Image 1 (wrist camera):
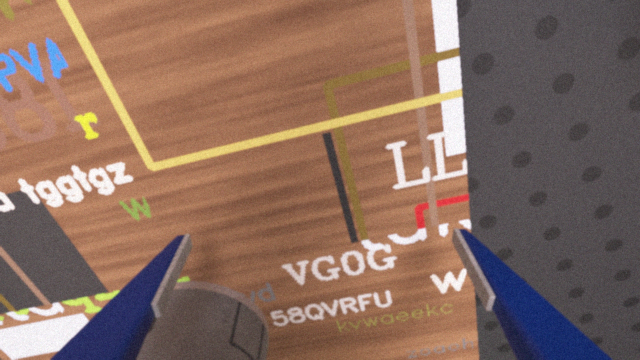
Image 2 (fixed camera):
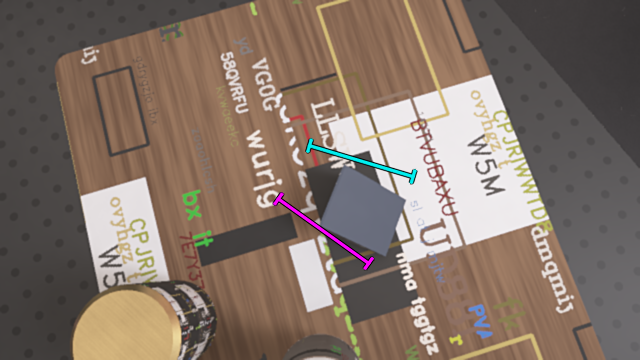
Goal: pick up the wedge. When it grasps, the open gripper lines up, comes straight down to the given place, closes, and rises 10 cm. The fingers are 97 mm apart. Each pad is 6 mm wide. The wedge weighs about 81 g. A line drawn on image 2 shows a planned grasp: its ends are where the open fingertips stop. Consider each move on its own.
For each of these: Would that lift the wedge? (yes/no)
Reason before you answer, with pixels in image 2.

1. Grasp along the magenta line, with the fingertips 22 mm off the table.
Open fingertips: (278, 198) and (368, 263)
Way in: clear.
The fingers overlap it by 25 mm from their tips.
They only catch its edge, so the first finger pushes it aside.
Answer: no

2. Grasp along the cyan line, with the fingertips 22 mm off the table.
Open fingertips: (309, 145) and (413, 176)
Way in: clear.
Between the pads: nothing. They close 10 mm to the side of it.
Answer: no
